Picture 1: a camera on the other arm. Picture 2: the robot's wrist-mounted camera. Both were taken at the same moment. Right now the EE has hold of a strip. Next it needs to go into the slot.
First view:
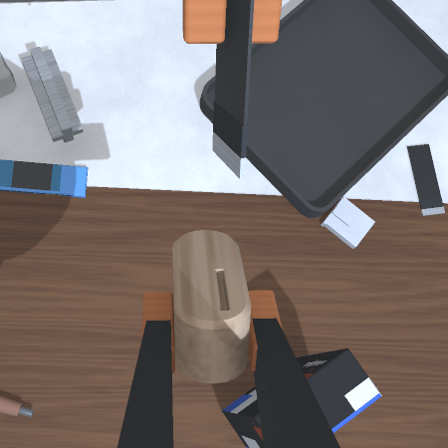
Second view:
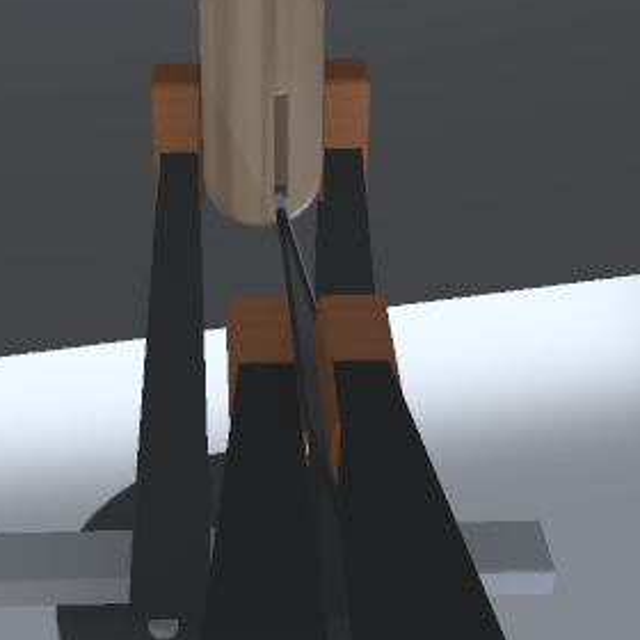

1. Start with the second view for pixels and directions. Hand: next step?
Roll the strip 16° clockwise, as seen from its rear end. Then guide it straight in.
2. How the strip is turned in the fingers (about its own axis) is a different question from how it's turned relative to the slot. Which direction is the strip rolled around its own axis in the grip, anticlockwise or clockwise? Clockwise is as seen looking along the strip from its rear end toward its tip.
Anticlockwise
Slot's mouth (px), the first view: [222, 288]
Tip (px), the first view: [227, 163]
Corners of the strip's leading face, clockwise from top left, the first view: [212, 150], [217, 149], [244, 178], [239, 179]
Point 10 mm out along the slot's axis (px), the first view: [224, 249]
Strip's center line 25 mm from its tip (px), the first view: [233, 26]
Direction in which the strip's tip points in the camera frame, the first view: [0.00, 0.84, 0.55]
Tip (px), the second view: [294, 246]
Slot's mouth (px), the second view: [280, 147]
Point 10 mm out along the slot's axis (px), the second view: [285, 177]
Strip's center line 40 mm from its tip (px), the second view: [322, 445]
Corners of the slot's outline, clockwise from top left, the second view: [274, 95], [287, 94], [287, 197], [274, 197]
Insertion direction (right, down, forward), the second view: [-0.01, -0.45, 0.90]
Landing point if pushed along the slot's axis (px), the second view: [280, 147]
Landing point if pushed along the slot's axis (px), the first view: [222, 288]
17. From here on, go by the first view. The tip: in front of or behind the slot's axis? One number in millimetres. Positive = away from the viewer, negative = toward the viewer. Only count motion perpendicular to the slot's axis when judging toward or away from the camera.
0.0
